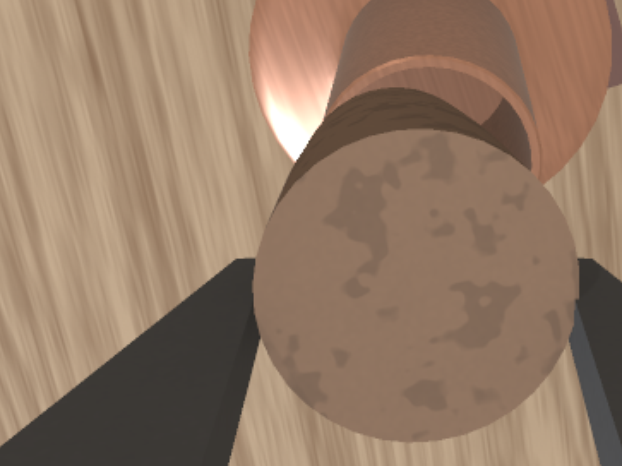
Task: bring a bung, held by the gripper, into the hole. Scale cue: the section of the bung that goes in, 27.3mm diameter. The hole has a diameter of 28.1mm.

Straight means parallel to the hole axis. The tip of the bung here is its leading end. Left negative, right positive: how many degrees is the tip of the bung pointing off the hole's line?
-4°
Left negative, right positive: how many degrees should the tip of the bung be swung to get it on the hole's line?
4°
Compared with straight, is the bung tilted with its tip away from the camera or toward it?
It's tilted with its tip away from the camera.
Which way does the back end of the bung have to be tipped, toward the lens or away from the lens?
Away from the lens
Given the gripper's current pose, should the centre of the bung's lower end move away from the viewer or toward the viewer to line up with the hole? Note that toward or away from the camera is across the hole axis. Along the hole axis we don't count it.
away
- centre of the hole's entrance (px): [428, 165]
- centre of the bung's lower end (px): [395, 180]
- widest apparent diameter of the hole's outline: 205 px
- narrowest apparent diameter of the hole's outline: 188 px
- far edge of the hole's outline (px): [423, 256]
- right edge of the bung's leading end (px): [488, 183]
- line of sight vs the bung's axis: 13 degrees
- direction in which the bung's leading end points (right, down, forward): [-0.06, -0.19, 0.98]
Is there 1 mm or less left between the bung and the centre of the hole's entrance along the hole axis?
no
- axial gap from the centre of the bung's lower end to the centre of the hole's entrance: 9.2 mm
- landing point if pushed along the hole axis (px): [397, 153]
